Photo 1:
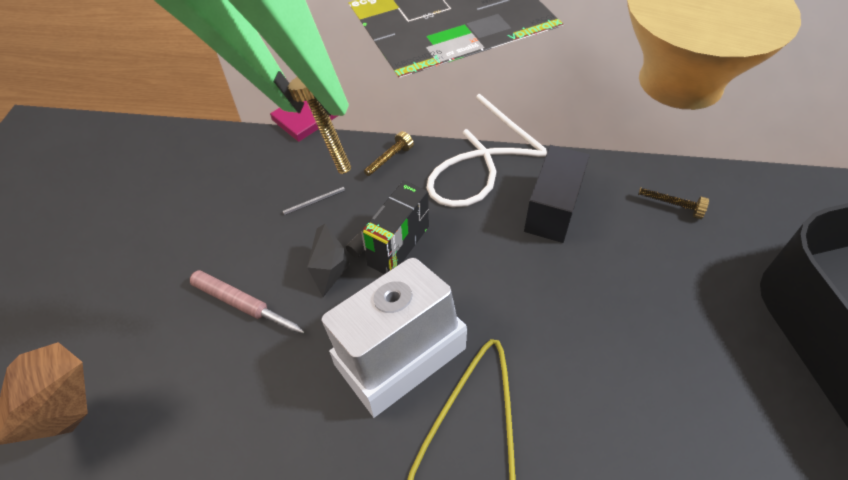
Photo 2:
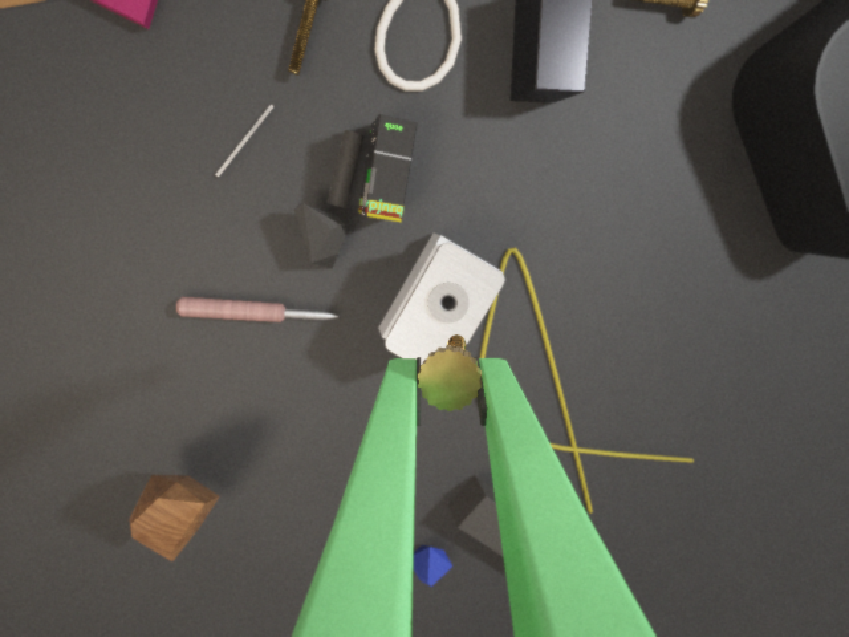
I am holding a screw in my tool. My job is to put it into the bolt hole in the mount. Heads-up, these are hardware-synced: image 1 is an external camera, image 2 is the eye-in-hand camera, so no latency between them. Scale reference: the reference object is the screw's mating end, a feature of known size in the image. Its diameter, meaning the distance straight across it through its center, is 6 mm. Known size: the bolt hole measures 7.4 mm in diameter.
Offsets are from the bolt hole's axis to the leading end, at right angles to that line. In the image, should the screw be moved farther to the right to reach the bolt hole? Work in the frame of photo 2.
Yes
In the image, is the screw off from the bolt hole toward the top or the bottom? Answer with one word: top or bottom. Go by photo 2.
bottom
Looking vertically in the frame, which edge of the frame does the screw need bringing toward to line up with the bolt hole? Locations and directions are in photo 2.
The top edge
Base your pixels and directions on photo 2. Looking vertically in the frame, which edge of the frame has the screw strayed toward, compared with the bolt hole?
The bottom edge
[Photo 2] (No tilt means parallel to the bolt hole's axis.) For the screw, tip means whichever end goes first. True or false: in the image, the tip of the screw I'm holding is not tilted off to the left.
True
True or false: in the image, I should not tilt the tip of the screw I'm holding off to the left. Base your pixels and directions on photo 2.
False
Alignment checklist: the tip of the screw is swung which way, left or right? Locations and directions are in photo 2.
right
